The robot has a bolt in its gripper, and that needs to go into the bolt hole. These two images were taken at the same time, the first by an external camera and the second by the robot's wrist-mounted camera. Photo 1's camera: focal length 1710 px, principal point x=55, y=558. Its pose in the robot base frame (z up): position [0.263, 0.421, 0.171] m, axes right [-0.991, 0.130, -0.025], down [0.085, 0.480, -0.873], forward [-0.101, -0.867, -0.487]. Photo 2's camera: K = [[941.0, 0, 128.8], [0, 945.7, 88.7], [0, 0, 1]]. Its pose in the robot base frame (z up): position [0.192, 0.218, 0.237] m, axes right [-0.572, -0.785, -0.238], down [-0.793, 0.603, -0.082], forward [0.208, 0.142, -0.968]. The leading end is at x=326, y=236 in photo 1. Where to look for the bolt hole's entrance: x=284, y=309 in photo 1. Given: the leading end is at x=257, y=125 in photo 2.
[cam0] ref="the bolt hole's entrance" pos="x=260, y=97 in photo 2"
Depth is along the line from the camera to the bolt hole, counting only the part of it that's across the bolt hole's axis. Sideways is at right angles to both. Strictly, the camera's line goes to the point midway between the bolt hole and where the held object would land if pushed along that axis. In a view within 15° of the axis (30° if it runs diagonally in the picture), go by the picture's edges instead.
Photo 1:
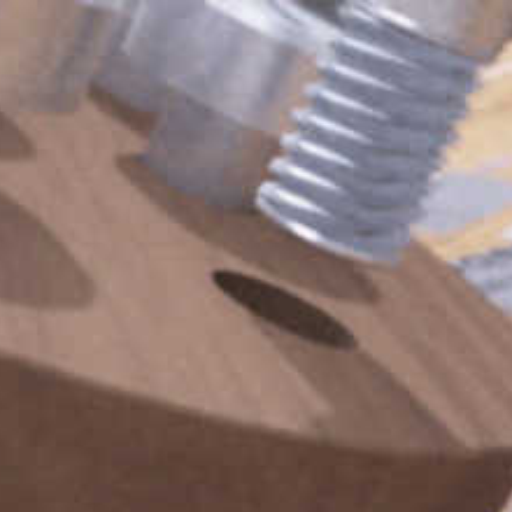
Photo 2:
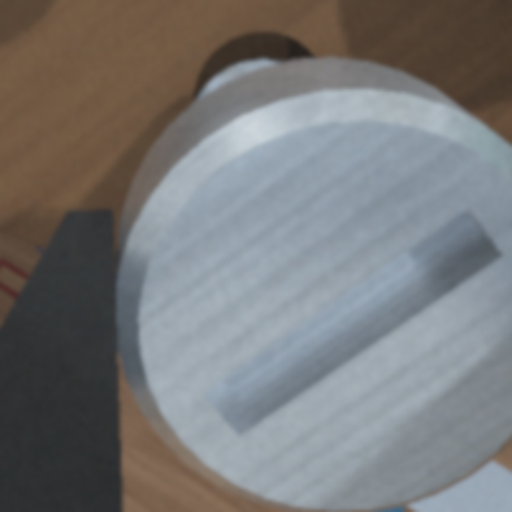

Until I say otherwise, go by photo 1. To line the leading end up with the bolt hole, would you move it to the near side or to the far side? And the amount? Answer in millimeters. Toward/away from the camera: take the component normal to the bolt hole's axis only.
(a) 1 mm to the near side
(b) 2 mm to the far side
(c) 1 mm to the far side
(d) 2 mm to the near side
b
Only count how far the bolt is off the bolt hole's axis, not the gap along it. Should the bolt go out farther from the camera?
Yes
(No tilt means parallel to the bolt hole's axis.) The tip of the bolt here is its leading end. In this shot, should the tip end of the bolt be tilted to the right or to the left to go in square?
It should be tilted to the left.
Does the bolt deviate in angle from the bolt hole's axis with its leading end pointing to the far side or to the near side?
far side
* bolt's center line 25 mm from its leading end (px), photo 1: x=416, y=39
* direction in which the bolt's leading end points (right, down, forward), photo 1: [-0.35, 0.84, 0.42]
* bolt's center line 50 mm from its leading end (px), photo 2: x=326, y=274
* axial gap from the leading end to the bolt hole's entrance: 11 mm
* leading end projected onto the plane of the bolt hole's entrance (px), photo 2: x=246, y=104
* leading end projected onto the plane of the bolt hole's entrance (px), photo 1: x=285, y=314
